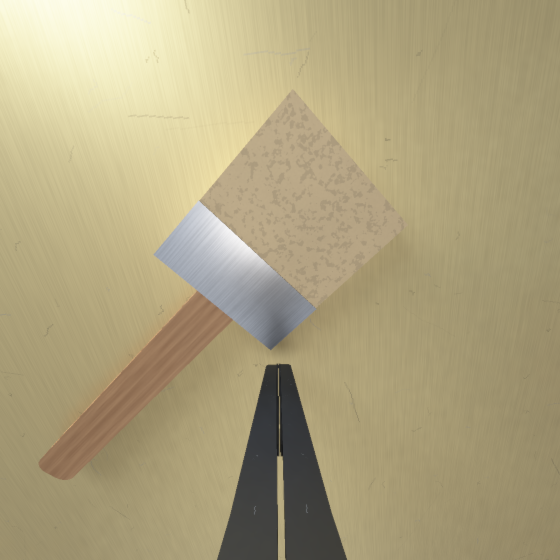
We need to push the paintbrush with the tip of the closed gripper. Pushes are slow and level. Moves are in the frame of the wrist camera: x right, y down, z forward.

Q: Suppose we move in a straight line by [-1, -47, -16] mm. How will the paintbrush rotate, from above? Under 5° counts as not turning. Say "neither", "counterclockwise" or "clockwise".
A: counterclockwise

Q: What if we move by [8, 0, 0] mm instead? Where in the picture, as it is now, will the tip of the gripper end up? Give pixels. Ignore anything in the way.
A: [295, 368]

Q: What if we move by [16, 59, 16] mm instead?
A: [309, 469]
